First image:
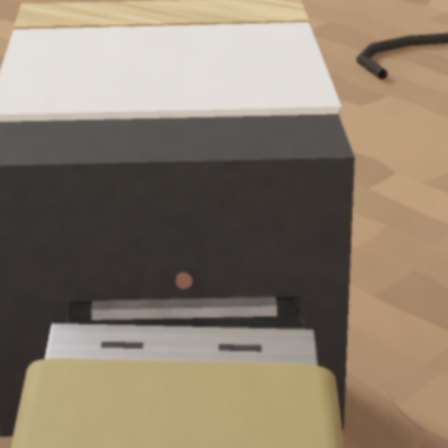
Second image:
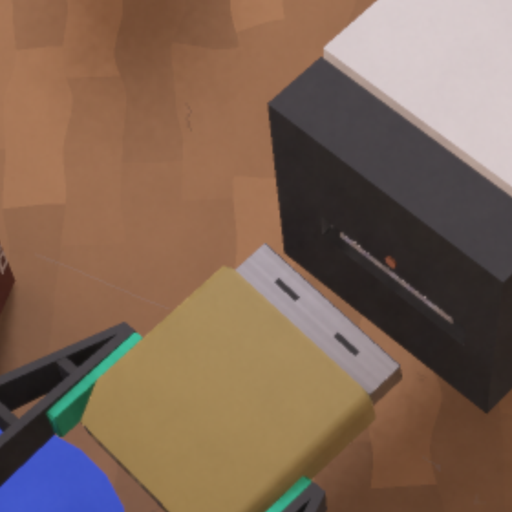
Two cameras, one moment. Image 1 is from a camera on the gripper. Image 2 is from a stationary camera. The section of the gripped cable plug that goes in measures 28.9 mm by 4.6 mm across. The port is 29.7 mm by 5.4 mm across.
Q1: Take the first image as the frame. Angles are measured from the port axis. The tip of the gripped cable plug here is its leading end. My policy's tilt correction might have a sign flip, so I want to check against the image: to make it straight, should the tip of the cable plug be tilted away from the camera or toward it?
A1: The tip should be tilted away from the camera.
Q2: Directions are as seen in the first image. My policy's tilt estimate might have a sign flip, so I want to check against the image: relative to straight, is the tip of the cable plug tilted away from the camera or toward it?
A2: The tip is tilted toward the camera.
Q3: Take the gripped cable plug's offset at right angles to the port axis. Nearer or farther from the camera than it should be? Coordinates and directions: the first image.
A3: nearer
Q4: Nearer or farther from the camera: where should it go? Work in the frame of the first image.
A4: farther
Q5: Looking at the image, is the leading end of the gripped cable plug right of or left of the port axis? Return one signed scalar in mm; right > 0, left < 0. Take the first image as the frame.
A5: -0.4
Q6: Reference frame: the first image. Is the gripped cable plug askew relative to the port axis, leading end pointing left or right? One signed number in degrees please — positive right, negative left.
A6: 4
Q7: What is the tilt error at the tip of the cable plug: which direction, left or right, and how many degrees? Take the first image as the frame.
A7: Right, 4°
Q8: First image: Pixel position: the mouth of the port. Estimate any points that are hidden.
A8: (184, 317)
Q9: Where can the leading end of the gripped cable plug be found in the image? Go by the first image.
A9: (182, 340)
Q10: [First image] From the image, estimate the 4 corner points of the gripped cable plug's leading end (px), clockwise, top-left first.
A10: (52, 322), (313, 328), (312, 359), (54, 353)
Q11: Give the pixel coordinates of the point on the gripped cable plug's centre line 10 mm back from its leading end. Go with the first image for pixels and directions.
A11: (179, 414)
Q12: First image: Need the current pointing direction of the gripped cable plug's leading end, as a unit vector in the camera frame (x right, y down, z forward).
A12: [0.06, -0.42, 0.90]
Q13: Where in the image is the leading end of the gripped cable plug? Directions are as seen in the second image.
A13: (333, 309)
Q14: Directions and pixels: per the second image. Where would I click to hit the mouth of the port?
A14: (392, 280)
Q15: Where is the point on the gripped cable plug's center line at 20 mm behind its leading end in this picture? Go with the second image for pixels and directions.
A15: (234, 400)
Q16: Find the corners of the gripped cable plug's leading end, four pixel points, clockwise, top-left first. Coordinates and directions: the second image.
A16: (265, 242), (401, 365), (403, 378), (269, 256)
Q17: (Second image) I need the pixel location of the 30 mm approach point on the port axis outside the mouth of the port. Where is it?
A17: (255, 410)
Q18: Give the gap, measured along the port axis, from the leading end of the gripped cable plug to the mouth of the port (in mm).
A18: 12.1
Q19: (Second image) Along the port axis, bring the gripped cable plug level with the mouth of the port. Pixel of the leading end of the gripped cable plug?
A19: (389, 256)
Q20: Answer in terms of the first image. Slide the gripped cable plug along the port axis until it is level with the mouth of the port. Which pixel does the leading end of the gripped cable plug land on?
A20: (179, 275)
